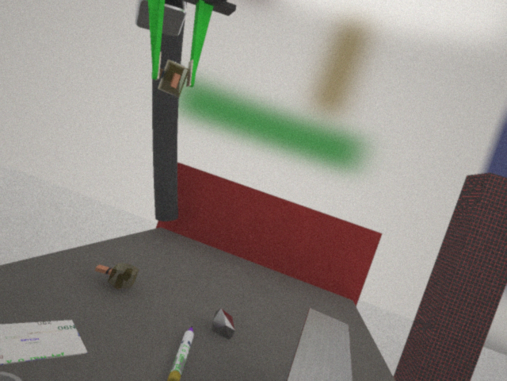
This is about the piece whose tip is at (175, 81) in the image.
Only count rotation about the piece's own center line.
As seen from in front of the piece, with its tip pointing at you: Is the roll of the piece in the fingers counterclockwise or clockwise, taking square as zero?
clockwise

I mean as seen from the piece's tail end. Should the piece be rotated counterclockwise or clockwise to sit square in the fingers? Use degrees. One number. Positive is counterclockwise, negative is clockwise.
-11
